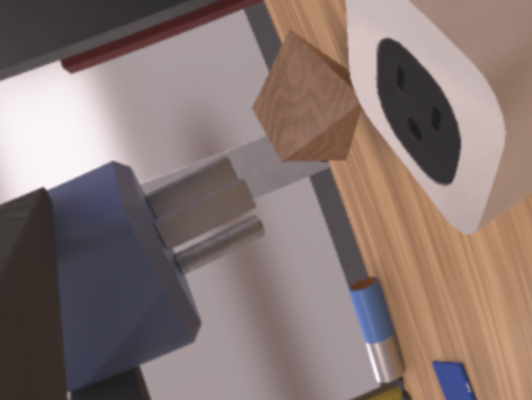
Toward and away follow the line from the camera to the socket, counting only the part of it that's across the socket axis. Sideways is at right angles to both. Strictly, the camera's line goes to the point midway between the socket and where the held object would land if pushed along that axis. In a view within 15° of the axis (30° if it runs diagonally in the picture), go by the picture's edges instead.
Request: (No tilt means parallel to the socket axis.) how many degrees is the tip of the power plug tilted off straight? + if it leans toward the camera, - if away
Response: +3°
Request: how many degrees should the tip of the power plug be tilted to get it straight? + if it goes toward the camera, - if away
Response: -3°
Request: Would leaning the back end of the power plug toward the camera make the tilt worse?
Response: No
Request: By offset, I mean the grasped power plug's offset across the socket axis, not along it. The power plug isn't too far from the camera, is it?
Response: No, it isn't.
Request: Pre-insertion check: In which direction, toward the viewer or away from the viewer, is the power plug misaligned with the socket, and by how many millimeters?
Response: Toward the viewer, 1.4 mm
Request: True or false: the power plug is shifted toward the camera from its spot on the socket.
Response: True
